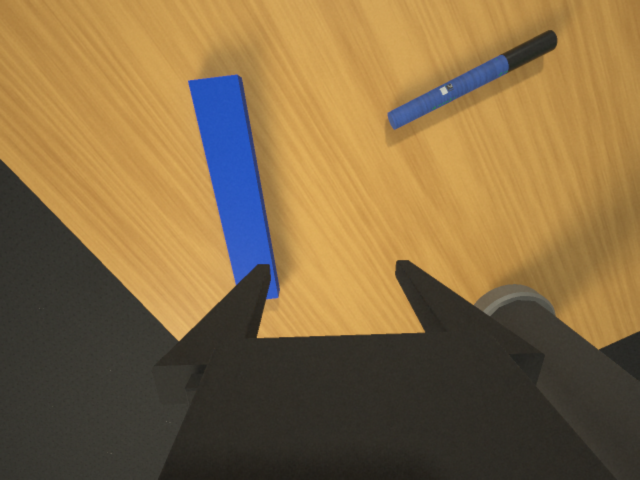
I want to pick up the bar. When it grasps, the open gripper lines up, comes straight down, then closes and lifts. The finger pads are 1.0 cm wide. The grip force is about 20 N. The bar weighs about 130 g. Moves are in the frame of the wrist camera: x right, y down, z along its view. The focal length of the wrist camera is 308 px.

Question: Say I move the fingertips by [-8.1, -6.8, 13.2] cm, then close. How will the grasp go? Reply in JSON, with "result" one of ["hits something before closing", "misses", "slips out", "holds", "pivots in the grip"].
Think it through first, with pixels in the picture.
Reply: Open fingertips: [206, 183] and [274, 181]
Their height above the table: 0.7 cm
Way in: clear.
The fingers overlap it by 1.1 cm from their tips.
Width at the pads: 4.0 cm
Once gripped, the pads press on it about 5° from head-on.
Weight: about 130 g
Center of mass: [240, 200], 1.7 cm horizontally from the middle of where it's gripped
The pads can hold that.
Answer: {"result": "holds"}
